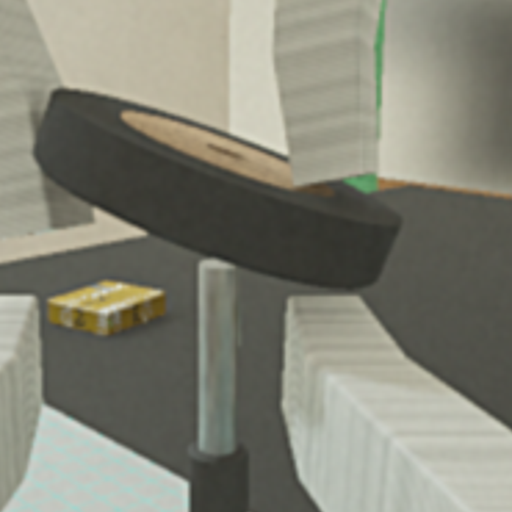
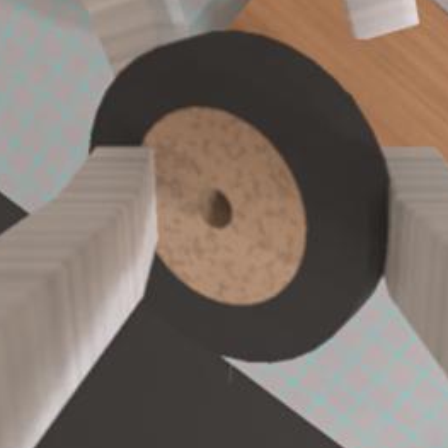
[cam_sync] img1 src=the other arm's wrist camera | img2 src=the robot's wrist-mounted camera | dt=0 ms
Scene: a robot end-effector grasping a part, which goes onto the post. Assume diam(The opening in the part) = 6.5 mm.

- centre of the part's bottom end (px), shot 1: (204, 214)
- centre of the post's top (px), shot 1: (219, 263)
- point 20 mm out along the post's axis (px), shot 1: (219, 128)
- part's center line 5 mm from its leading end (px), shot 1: (217, 181)
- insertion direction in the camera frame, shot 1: [0.01, 0.97, 0.25]
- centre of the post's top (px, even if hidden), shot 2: (260, 217)
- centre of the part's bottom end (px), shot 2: (248, 188)
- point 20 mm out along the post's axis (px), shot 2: (230, 260)
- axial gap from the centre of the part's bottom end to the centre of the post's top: 9 mm
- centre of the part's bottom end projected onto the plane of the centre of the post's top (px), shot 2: (260, 173)
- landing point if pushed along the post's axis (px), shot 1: (204, 276)
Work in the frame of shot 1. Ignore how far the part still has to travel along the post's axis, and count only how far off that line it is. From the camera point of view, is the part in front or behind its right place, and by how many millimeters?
In front, 8 mm
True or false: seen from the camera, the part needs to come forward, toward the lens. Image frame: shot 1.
False
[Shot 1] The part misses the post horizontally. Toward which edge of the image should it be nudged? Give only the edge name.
right
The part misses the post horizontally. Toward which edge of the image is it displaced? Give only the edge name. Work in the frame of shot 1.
left
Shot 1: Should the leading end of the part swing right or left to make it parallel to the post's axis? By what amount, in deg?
right, 20°
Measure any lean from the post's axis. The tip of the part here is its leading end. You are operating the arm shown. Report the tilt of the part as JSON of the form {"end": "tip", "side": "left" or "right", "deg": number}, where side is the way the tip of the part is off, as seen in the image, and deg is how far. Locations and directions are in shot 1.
{"end": "tip", "side": "left", "deg": 20}
